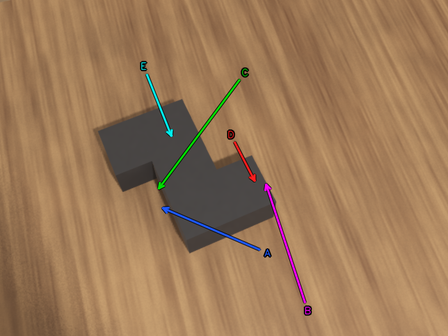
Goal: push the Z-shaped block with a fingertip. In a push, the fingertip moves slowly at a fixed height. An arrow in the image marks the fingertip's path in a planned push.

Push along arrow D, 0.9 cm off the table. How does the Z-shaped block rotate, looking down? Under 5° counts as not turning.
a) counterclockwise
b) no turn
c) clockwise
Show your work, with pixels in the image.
The push goes from (234, 142) to (254, 180).
In the image, it goes mostly down.
The center of mass is at (185, 174).
The push's line passes right of the center of mass.
Pushing down, right of the center of mass, turns it clockwise.
Answer: c
